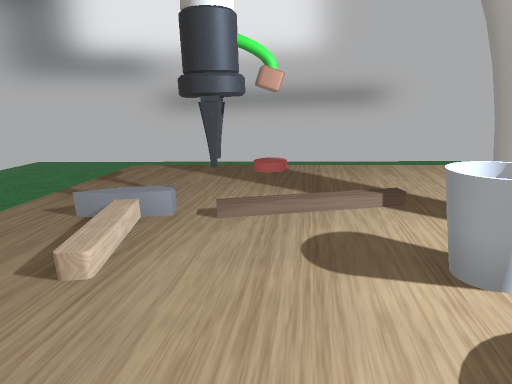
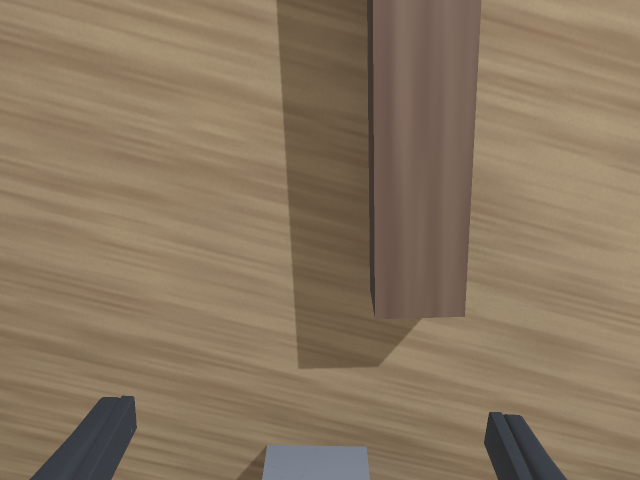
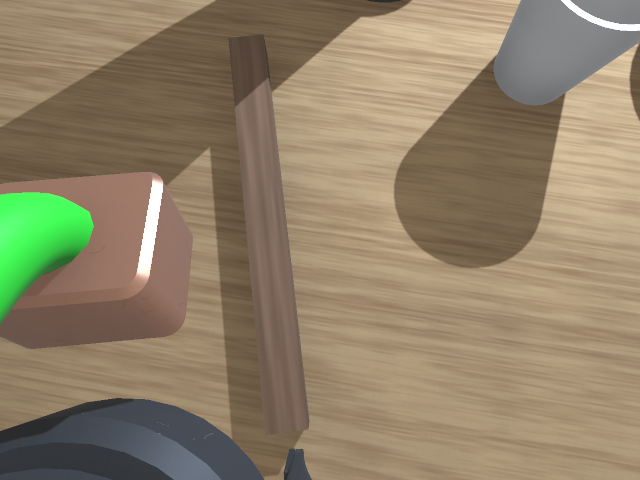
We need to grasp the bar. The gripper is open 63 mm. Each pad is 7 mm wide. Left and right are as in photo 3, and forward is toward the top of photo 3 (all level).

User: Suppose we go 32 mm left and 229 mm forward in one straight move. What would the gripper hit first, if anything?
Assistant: Nothing
